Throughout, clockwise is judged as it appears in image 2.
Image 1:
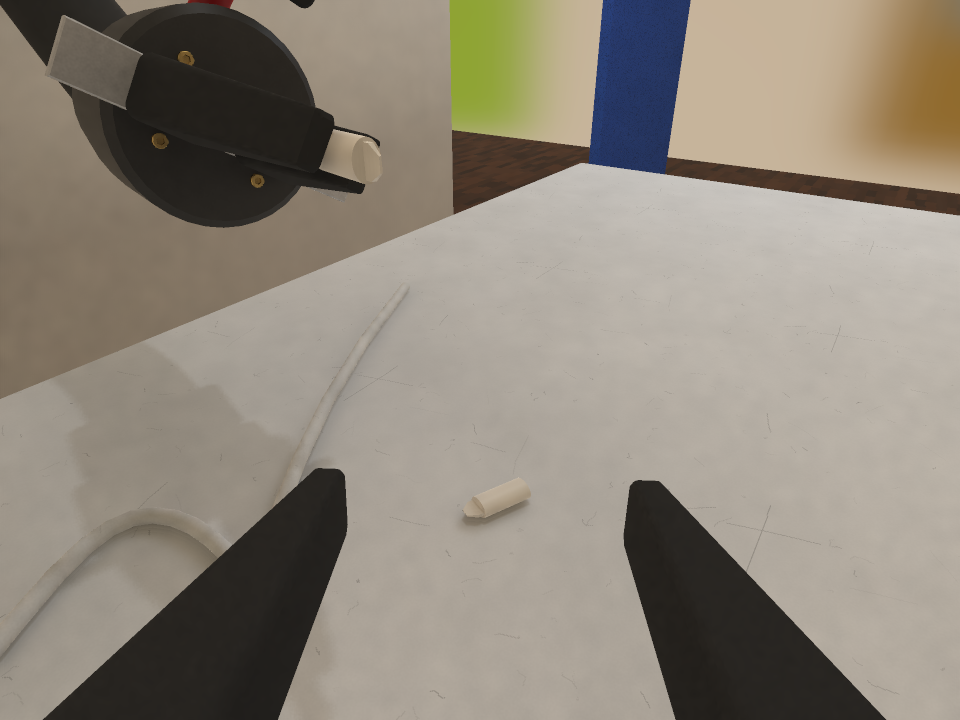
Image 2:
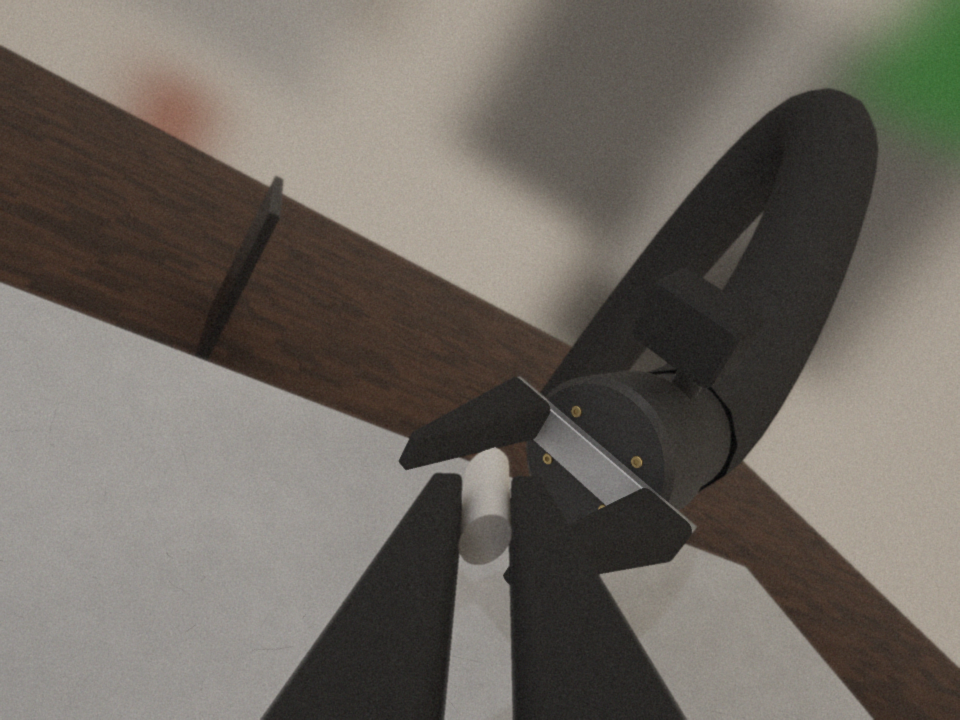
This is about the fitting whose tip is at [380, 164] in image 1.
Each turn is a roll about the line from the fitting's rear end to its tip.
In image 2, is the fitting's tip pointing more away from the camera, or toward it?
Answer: away
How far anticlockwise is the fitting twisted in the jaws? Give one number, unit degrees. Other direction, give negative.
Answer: -30.2
